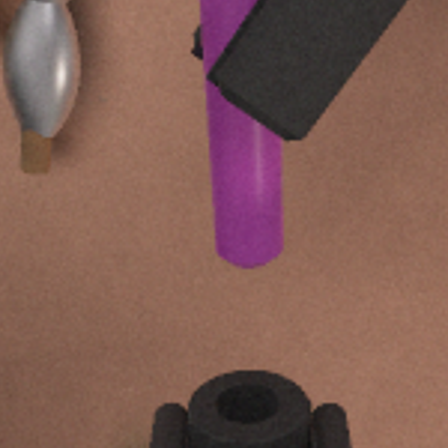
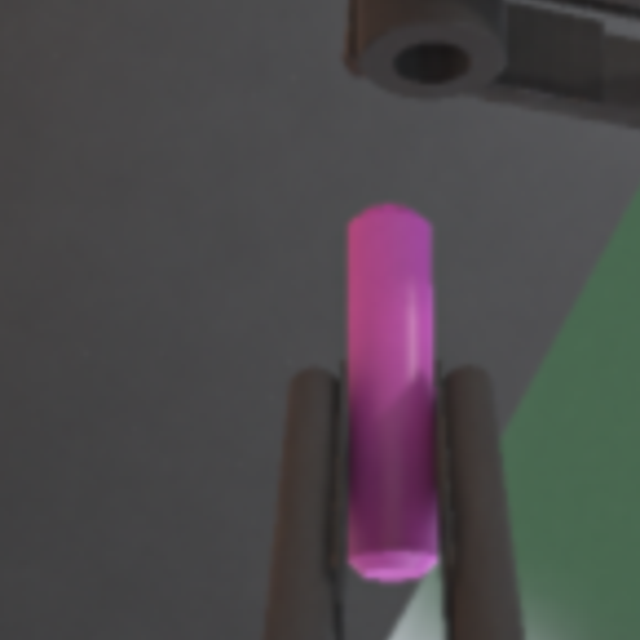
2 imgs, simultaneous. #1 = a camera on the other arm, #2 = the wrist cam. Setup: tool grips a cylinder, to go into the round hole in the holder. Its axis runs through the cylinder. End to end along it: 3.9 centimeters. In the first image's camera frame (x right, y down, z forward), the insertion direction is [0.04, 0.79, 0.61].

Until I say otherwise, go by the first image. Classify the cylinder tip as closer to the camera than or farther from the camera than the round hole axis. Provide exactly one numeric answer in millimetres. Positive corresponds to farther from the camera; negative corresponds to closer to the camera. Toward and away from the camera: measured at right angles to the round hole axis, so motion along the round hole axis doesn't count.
+5.5
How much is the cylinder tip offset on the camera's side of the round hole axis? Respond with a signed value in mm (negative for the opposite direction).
-5.5
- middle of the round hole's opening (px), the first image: (248, 403)
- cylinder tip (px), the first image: (249, 257)
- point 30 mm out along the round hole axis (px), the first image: (238, 206)
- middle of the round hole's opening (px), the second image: (432, 63)
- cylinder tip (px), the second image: (389, 217)
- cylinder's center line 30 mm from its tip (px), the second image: (392, 486)
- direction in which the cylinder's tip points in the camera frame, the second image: [-0.01, -0.96, 0.29]
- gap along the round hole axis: 20.1 mm
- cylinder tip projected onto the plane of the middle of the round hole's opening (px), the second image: (387, 54)
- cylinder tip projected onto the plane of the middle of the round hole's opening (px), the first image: (254, 379)
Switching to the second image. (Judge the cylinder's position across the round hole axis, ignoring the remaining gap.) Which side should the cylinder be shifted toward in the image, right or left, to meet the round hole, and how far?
Right, 5.2 mm
